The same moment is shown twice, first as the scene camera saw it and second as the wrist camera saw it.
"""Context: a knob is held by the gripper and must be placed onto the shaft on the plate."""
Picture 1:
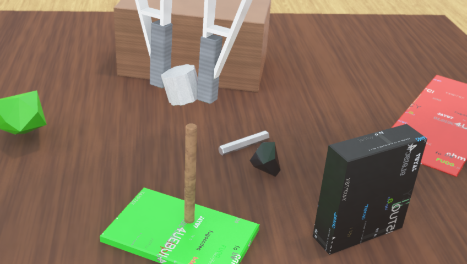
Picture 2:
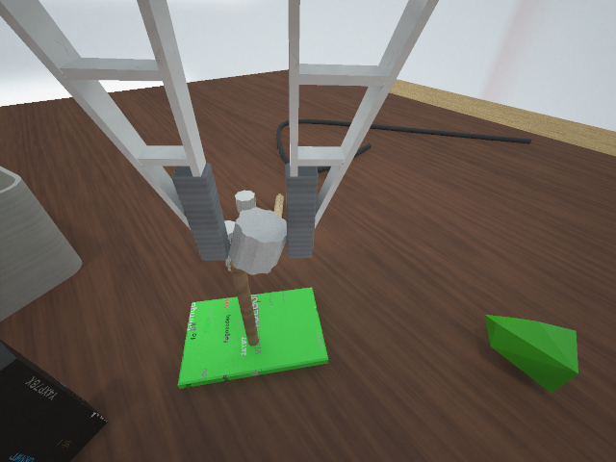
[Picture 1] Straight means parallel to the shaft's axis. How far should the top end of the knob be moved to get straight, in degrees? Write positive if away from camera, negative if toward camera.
-9°
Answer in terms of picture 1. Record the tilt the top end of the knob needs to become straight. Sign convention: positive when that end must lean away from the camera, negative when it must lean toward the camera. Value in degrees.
-9°
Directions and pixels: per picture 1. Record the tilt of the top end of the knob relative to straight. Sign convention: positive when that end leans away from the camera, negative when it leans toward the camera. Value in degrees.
9°
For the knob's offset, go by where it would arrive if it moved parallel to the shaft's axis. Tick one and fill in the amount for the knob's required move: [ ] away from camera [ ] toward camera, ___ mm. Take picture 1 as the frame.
Toward camera, 10 mm
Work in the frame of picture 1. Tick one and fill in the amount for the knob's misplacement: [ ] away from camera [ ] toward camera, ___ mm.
Away from camera, 10 mm
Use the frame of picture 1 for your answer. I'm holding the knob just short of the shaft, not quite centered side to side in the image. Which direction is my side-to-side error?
Leftward.
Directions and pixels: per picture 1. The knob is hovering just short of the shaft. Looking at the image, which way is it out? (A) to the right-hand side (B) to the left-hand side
B
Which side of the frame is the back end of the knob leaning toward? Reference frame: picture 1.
Left
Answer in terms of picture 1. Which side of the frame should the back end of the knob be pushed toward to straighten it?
Right
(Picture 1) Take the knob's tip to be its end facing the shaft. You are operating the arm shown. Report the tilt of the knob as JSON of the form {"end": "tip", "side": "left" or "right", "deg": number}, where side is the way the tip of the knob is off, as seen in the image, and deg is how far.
{"end": "tip", "side": "right", "deg": 16}
